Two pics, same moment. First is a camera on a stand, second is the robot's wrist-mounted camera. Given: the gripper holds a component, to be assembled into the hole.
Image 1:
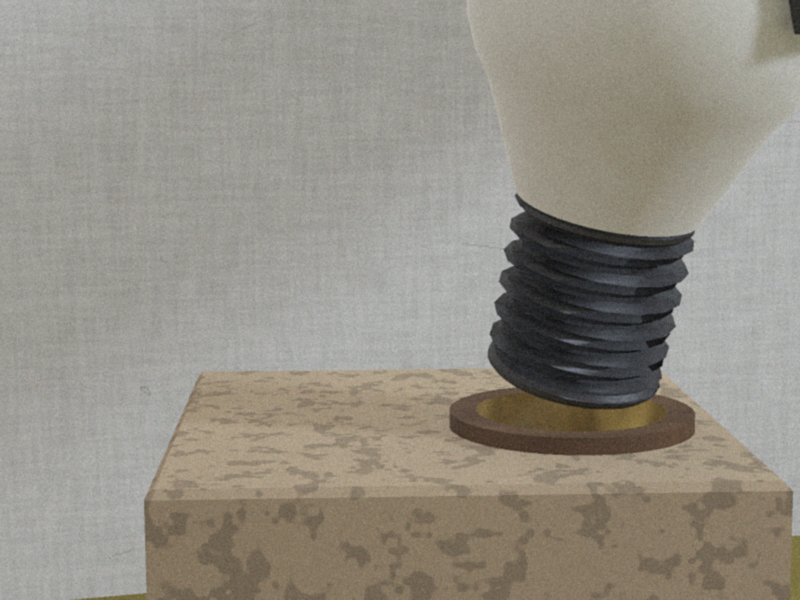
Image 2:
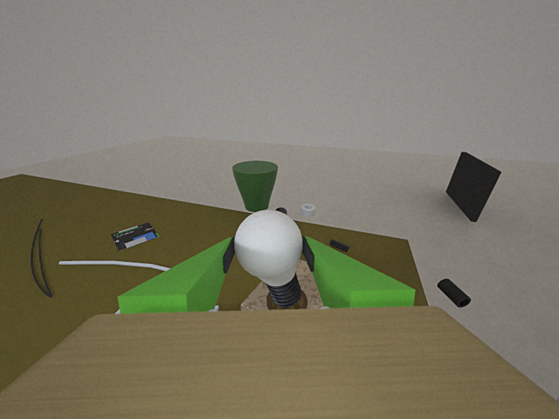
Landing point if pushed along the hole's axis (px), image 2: (287, 299)
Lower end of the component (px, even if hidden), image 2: (287, 295)
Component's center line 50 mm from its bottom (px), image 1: (644, 33)
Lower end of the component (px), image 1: (571, 373)
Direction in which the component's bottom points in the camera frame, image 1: [-0.15, 0.92, 0.36]
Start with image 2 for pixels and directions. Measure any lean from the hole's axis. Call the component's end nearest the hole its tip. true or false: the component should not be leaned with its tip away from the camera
true
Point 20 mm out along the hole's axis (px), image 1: (573, 272)
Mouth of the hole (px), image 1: (571, 409)
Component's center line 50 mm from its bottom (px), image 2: (270, 250)
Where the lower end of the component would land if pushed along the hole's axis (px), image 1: (571, 409)
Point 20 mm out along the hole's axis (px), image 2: (287, 282)
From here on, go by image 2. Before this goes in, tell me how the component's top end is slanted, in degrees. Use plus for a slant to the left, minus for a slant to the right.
+16°
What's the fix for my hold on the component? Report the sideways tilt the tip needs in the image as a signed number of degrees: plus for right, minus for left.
-16°
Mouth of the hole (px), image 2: (286, 299)
